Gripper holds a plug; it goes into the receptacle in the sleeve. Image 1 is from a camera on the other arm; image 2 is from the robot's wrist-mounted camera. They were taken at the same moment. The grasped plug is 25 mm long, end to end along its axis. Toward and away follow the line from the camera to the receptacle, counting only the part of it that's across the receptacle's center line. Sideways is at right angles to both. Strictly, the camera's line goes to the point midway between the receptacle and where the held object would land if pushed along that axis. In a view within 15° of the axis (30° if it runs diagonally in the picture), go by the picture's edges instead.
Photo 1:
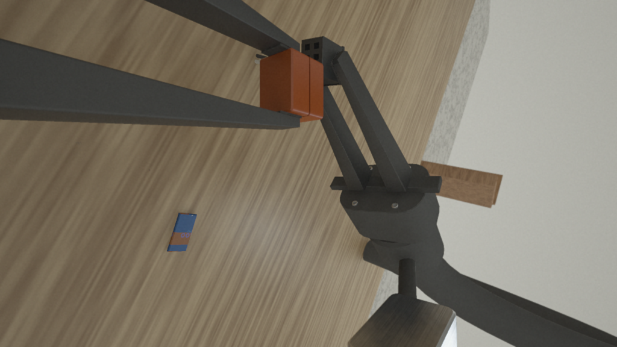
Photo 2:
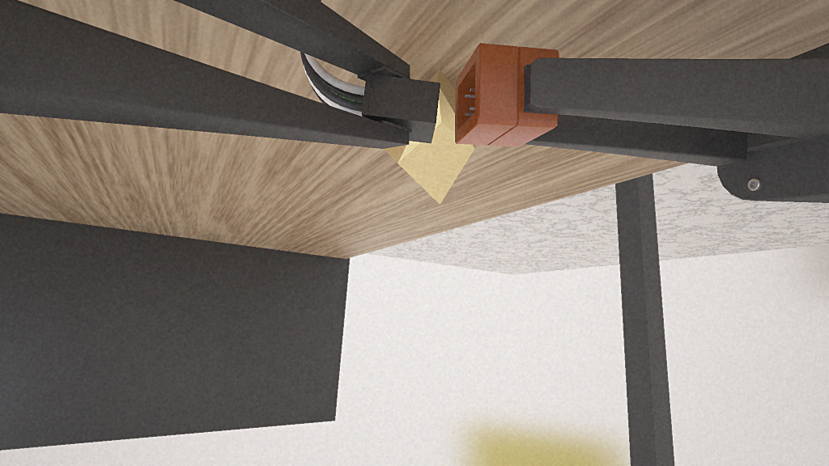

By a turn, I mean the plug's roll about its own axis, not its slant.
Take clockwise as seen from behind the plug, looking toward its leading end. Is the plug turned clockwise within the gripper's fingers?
no
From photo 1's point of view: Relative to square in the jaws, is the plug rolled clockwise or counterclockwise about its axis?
clockwise
